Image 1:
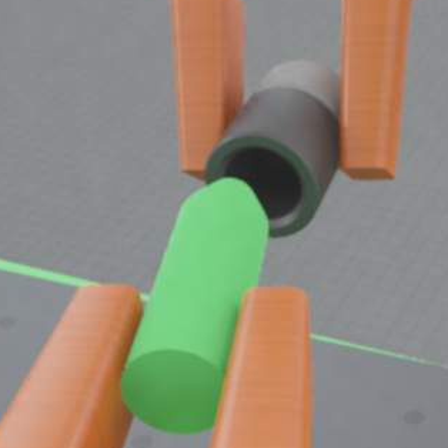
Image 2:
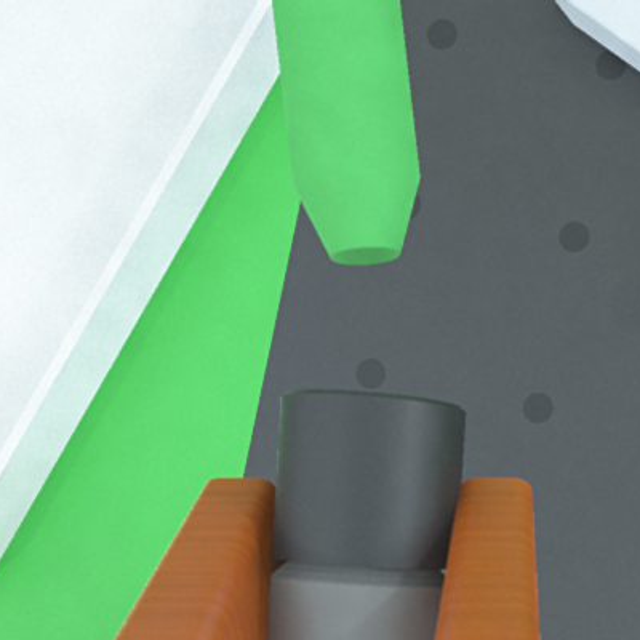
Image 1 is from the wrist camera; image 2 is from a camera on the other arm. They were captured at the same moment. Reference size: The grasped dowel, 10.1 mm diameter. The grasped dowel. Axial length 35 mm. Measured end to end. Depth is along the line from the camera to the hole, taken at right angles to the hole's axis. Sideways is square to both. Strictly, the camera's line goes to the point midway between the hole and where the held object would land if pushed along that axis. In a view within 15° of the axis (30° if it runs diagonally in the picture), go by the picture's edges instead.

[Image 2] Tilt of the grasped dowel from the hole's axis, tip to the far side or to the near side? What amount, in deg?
Near side, 3°
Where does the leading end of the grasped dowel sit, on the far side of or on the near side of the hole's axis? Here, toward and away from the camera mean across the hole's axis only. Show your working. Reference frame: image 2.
Image 2: tip at (365, 256), hole at (375, 401)
Image 1: tip at (231, 199), hole at (260, 187)
Let g be the gap along the axis, d the offset away from image 2's camera, and s the offset to the right in image 2
s ≈ -1.5 mm
In image 2 it looks 11.5 mm out along the axis: 1.0 g - 0.1 d = 11.5
In image 1 it looks -2.2 mm across the axis (right is positive): 0.74 d - 0.67 s = -2.2
Solving: g = 11.1 mm, d = -4.3 mm
Answer: Near side
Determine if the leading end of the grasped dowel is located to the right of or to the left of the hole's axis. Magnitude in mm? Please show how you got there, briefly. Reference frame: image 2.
Tip at (365, 256), hole at (375, 401)
Gap along the axis ≈ 11.1 mm
Pushed straight in, it lands at (357, 394)
Its miss has a component of 18.6 px left
Scale that way ≈ 12.35 px/mm
Offset = 18.6 / 12.35 = 1.5 mm
Answer: Left, 1.5 mm
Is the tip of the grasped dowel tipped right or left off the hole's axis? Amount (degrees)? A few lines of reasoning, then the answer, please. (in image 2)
Tip at (365, 256)
10 mm back along its center line: (351, 131)
If it were straight, that would be at (373, 131)
The difference has a component of 22.0 px left
At about 12.79 px/mm, that's 22.0 / 12.79 = 1.7 mm
Its rear end leans asin(1.7 / 10) = 10° that way, so its tip points right
Answer: Right, 10°
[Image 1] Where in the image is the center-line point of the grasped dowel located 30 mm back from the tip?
(186, 356)
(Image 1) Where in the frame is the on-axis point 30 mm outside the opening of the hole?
(177, 325)
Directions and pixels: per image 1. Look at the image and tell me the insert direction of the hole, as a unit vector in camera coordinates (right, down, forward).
[0.19, -0.60, 0.77]
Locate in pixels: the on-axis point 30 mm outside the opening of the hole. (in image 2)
(397, 43)
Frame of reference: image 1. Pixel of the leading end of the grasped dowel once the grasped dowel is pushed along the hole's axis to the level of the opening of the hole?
(259, 155)
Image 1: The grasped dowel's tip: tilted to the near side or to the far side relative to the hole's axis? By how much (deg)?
Far side, 6°
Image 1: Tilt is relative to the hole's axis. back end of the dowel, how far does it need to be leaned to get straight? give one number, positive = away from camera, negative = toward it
+6°
